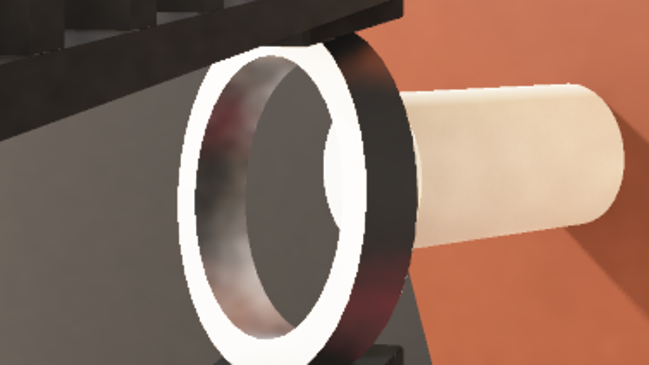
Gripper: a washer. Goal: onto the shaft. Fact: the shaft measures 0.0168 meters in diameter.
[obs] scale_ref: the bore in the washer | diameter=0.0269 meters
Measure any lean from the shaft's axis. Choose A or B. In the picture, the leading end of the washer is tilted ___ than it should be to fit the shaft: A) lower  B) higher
A
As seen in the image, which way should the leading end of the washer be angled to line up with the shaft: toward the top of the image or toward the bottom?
top
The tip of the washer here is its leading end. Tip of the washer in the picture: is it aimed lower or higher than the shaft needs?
lower
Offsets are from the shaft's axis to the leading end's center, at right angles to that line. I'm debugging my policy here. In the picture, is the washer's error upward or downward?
Downward
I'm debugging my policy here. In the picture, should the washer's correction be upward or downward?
Upward
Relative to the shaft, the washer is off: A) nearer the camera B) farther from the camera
A
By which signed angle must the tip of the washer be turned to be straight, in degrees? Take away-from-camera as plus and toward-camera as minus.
+3°
